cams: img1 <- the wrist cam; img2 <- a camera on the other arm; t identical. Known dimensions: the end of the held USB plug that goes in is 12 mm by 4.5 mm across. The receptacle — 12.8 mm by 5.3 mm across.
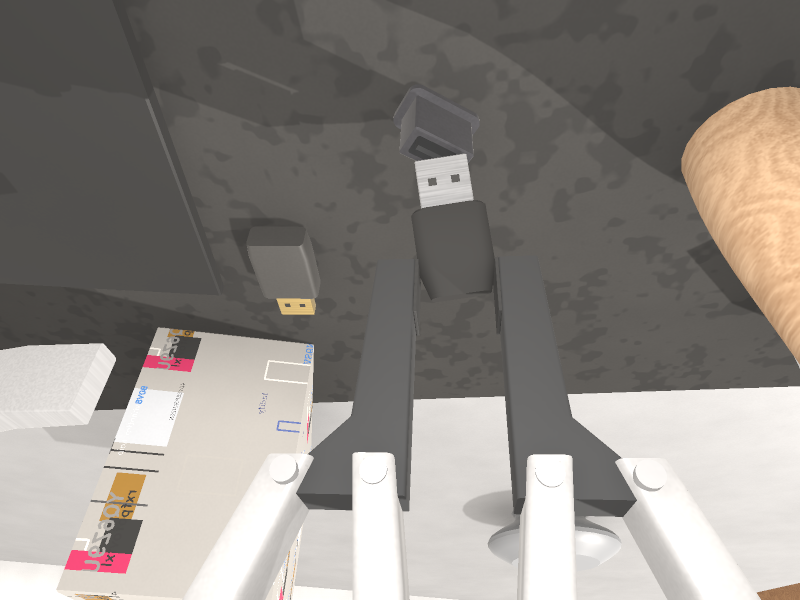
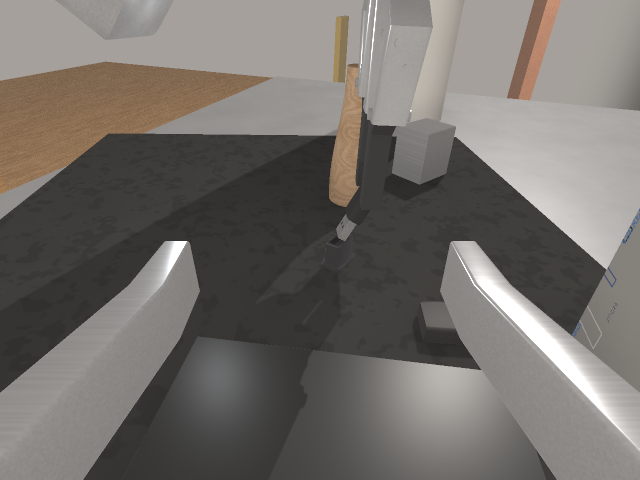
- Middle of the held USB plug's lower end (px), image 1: [440, 160]
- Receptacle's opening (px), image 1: [436, 154]
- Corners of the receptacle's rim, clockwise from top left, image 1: [418, 134], [465, 158], [453, 173], [407, 151]
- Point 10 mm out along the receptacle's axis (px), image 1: [436, 182]
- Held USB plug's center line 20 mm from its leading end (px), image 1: [453, 242]
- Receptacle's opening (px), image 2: [339, 238]
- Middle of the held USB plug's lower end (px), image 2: [340, 235]
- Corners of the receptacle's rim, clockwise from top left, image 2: [329, 242], [341, 232], [349, 235], [337, 245]
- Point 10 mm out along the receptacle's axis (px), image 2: [340, 222]
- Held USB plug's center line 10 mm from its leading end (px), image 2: [350, 220]
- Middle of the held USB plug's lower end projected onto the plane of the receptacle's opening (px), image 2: [340, 238]
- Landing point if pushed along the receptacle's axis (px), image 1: [440, 156]

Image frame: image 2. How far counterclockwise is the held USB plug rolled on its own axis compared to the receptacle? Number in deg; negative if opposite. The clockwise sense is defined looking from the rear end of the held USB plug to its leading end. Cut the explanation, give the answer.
+33.7

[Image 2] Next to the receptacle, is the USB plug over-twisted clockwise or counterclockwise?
counterclockwise

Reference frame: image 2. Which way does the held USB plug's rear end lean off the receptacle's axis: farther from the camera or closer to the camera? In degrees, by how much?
10.8 degrees farther

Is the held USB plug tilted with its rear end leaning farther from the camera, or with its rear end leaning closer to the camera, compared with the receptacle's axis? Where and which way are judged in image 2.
Farther

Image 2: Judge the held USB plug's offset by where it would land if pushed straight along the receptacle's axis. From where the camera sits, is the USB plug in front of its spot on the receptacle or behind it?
behind

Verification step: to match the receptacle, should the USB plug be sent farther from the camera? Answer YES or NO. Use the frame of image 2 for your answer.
NO

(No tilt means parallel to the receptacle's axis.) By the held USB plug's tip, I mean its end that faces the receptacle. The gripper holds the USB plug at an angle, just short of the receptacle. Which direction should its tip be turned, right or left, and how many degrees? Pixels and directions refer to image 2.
Right, 27.6 degrees

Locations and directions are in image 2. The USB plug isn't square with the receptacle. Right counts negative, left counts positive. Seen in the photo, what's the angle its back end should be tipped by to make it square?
27.6°
